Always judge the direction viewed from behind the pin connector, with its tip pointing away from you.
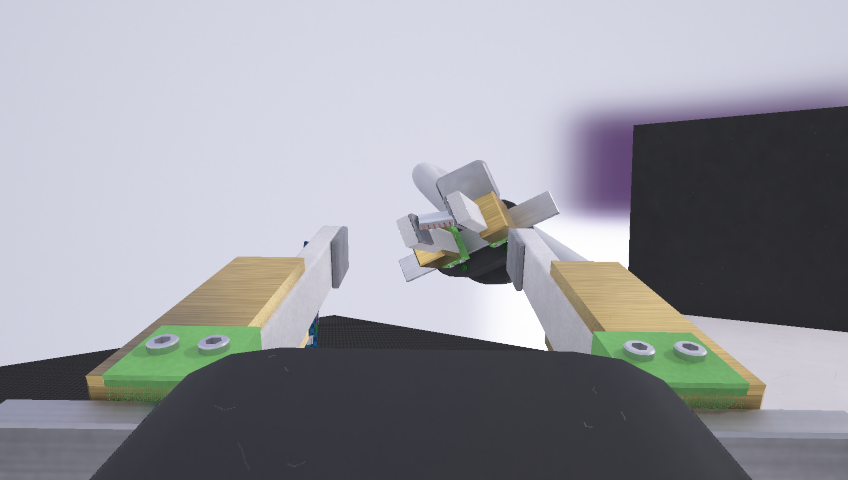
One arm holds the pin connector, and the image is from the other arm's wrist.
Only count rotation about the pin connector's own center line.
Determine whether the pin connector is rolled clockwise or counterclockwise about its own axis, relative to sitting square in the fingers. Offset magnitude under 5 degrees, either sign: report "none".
counterclockwise
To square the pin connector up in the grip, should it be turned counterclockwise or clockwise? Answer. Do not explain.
clockwise
